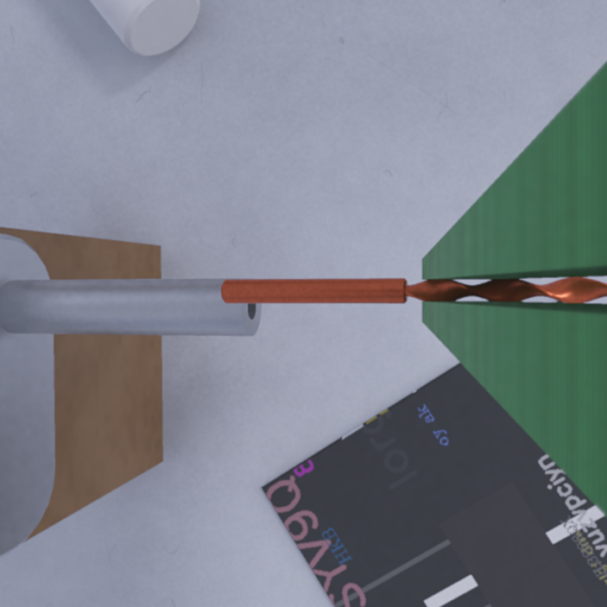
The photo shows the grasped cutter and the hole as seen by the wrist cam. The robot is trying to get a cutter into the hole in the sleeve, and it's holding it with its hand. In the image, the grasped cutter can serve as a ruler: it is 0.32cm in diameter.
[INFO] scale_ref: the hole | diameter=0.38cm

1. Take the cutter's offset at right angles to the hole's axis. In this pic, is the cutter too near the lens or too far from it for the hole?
Too near
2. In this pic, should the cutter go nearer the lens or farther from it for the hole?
Farther
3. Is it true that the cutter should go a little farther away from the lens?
Yes
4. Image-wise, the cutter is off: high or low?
High
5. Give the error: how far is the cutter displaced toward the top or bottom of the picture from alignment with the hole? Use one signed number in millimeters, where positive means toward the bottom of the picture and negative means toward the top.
-2.3 mm
